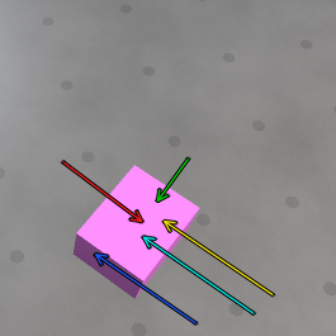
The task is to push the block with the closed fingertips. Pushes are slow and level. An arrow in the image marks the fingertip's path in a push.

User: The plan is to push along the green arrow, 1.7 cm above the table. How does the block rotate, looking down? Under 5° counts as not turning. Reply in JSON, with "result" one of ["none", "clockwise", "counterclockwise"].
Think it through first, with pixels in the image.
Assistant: The push goes from (188, 158) to (157, 200).
In the image, it goes mostly down.
The center of mass is at (134, 231). Projected to the push's height, it's at (136, 227).
The push's line passes through the center of mass.
Pushing down, through the center of mass, slides it with almost no turn.
Answer: {"result": "none"}
